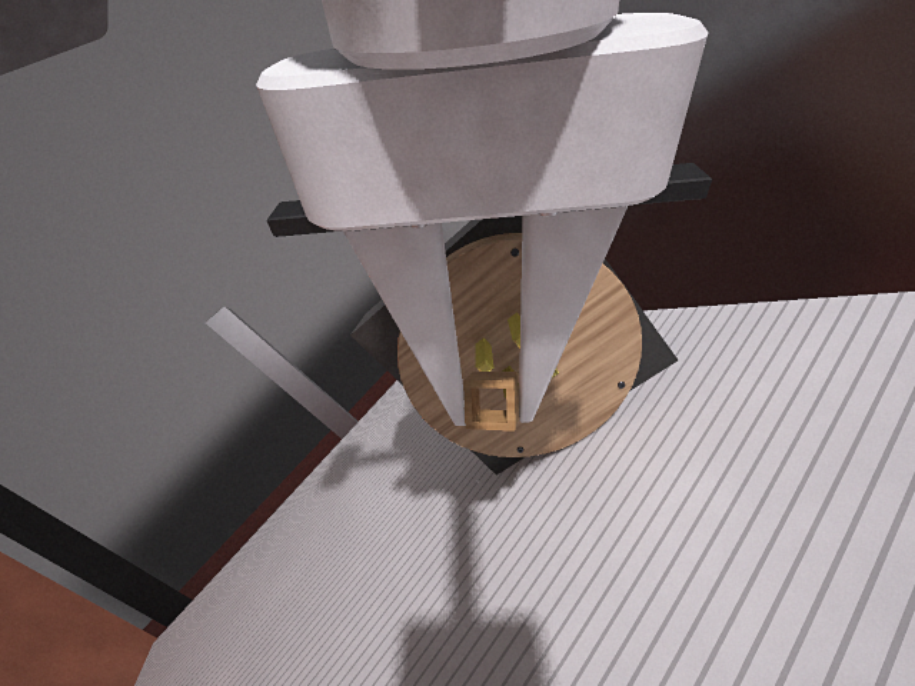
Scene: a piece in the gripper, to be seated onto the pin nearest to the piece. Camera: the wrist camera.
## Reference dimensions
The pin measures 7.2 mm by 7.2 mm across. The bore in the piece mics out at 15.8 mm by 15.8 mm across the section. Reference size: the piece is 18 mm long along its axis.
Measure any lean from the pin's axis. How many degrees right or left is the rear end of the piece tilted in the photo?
11.1° left.
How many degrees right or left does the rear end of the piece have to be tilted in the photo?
11.1° right.
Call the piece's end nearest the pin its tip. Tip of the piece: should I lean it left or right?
Left.
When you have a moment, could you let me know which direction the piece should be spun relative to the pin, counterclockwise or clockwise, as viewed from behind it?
Counterclockwise
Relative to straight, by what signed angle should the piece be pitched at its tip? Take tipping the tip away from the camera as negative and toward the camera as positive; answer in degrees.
+16.1°
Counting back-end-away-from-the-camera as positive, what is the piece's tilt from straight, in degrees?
-16.1 degrees
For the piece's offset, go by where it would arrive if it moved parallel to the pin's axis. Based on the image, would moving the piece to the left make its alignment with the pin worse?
No
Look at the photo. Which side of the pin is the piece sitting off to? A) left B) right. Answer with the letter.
B
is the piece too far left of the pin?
no
